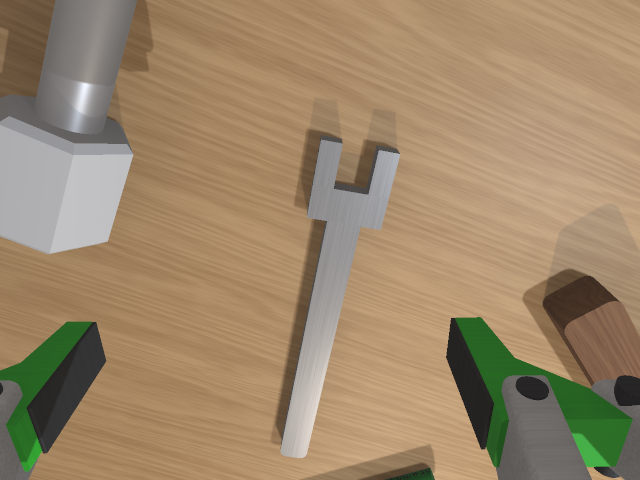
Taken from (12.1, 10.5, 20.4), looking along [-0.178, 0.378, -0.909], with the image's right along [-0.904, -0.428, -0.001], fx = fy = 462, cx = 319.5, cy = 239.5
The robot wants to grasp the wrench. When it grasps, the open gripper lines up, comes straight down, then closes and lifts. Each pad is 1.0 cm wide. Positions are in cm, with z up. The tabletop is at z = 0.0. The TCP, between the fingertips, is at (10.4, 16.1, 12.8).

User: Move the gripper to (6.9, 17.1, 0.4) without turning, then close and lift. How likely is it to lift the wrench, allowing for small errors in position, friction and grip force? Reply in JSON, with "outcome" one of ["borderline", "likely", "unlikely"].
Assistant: {"outcome": "likely"}

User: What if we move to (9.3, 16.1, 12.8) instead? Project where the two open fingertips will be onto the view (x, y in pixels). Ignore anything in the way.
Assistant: (154, 360) and (494, 356)

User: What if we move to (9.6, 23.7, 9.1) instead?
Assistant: (118, 446) and (323, 445)

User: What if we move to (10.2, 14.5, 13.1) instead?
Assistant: (127, 292) and (511, 288)

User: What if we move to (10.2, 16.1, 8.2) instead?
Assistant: (178, 247) and (416, 244)

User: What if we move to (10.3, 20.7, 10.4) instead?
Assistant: (102, 410) and (347, 408)
